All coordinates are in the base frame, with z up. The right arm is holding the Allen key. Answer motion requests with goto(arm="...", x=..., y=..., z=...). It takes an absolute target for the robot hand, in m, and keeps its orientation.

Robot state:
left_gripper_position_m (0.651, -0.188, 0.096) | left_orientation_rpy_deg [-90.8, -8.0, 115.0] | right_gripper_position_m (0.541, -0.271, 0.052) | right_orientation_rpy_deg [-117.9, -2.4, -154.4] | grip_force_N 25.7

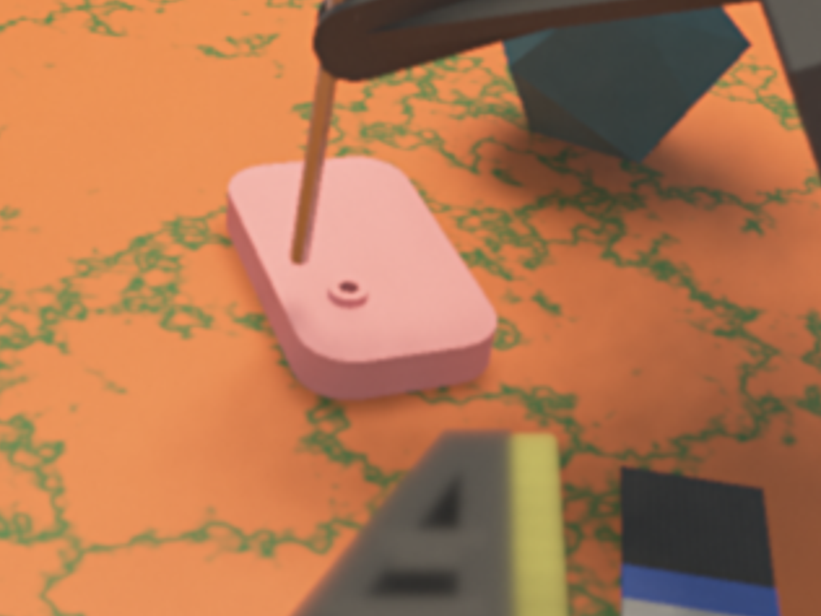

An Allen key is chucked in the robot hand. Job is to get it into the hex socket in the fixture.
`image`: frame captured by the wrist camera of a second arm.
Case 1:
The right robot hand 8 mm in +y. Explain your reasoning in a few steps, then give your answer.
Now at (0.541, -0.271, 0.052)
Move by (0.000, 0.008, 0.000)
x: 0.541 + 0.000 = 0.541
y: -0.271 + 0.008 = -0.263
z: 0.052 + 0.000 = 0.052
Answer: goto(arm="right", x=0.541, y=-0.263, z=0.052)
